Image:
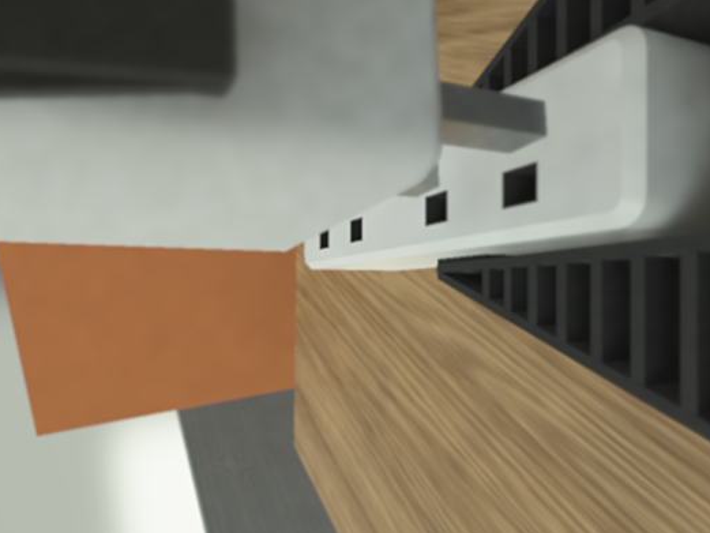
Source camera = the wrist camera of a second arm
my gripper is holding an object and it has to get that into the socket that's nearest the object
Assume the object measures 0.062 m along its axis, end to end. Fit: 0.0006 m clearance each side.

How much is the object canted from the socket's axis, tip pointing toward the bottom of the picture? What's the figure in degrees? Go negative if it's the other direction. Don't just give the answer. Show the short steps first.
Tip at [473, 157]
50 mm back along its center line: [43, 102]
If it were straight, that would be at [45, 108]
The difference has a component of 5.1 px toward the top of the picture
At about 10.78 px/mm, that's 5.1 / 10.78 = 0.5 mm
Its rear end leans asin(0.5 / 50) = 1° that way, so its tip points toward the bottom of the picture
=> +1
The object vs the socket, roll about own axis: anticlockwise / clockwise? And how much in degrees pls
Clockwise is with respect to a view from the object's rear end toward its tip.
anticlockwise, 5 deg
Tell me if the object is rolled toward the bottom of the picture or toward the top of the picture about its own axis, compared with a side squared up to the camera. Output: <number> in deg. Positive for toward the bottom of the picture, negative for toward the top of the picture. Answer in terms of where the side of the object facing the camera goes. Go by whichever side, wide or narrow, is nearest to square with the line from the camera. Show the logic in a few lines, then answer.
Across its tip, its midline runs from [472, 143] to [474, 172]
Square to the camera, that would run from [475, 142] to [470, 172]
So it's rolled about 21° toward the top of the picture
=> -21
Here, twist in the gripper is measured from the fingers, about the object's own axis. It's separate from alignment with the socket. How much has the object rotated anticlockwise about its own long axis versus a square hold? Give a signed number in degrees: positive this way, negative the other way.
+5
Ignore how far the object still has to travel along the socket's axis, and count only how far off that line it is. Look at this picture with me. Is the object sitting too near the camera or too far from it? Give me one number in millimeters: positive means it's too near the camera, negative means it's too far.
+8.3 mm
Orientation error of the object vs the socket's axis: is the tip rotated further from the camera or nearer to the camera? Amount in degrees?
further, 2 deg
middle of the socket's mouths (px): [472, 198]
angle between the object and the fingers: 3 deg
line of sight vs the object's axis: 55 deg
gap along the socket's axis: 6.3 mm
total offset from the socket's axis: 10.1 mm
